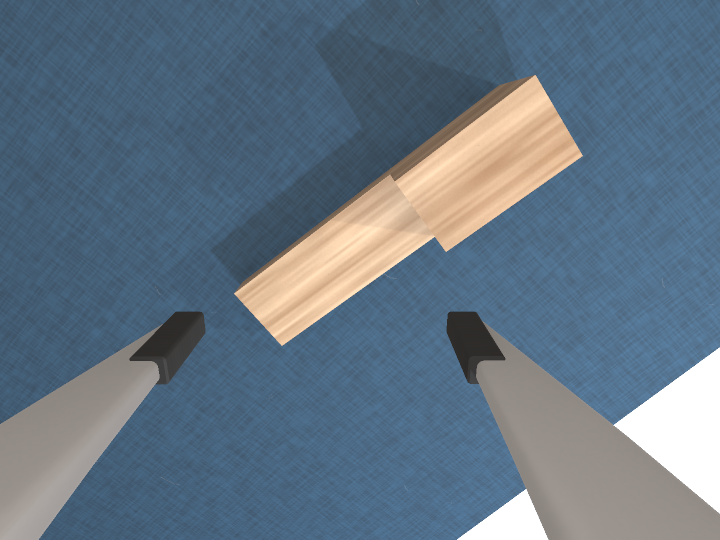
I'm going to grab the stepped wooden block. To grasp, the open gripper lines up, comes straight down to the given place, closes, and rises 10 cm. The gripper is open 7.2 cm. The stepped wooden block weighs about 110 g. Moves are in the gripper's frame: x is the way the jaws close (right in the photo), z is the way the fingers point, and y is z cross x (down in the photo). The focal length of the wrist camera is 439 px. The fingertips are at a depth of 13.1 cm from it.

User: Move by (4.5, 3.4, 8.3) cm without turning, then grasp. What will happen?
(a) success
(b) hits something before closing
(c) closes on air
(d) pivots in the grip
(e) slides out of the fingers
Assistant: c

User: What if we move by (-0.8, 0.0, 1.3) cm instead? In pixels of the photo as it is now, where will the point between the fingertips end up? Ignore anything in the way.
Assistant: (304, 305)

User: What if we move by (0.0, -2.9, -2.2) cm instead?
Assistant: (315, 247)

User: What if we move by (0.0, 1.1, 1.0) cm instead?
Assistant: (329, 339)

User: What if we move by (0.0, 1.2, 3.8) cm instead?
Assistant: (333, 309)
